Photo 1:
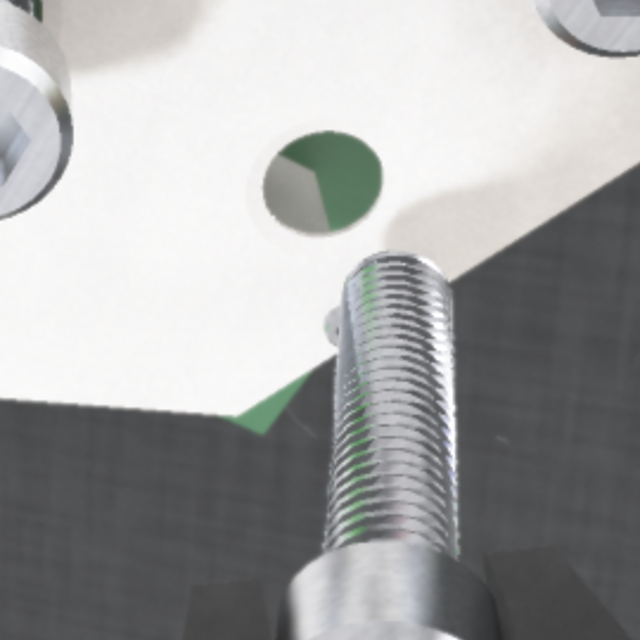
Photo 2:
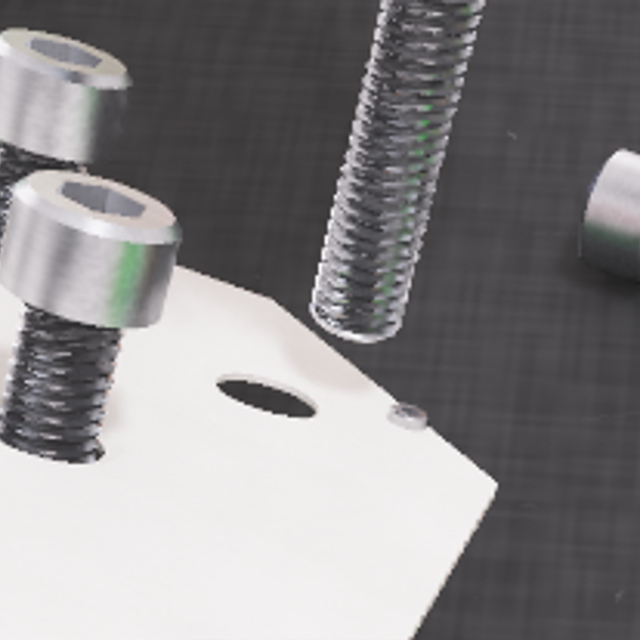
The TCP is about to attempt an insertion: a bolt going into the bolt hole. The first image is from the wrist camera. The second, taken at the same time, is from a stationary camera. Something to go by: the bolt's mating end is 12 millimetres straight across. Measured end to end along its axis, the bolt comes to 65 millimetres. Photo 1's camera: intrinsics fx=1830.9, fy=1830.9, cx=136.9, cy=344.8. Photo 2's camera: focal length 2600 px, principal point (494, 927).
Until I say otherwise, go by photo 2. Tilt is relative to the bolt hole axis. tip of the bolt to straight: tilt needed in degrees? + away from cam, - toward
-10°

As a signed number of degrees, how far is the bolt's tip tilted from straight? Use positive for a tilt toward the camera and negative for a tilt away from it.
-10°

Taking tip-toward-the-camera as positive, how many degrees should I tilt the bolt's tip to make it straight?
10 degrees

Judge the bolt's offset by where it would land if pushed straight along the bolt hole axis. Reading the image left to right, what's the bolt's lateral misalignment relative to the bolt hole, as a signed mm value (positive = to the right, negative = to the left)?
+7.9 mm

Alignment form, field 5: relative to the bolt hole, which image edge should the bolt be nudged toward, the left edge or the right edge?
Left edge

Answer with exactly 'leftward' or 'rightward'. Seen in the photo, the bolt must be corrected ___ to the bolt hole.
leftward

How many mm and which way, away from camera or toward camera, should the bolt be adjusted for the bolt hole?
6.8 mm toward the camera.

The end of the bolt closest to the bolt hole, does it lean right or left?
It leans right.

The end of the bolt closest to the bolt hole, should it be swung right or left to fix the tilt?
It should be swung left.
